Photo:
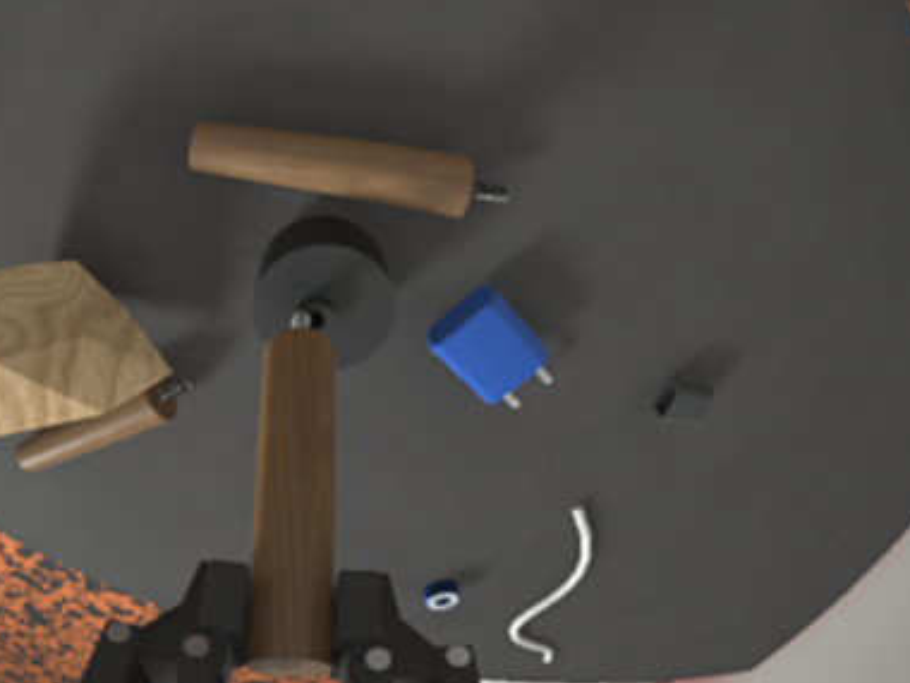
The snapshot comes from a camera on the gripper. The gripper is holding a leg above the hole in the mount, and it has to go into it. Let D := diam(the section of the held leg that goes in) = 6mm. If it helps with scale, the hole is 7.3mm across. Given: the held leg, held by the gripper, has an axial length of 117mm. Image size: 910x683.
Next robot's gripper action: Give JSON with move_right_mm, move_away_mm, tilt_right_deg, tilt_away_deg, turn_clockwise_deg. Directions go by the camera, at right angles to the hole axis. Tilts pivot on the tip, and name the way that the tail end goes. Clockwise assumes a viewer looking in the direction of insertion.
{"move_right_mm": 5.1, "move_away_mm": 1.1, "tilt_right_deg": 0, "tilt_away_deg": -9, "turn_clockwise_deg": 0}
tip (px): [301, 318]
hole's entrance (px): [315, 320]
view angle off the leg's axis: 39°
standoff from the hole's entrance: 0.6 mm
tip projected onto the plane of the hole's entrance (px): [301, 318]
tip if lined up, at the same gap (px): [315, 321]
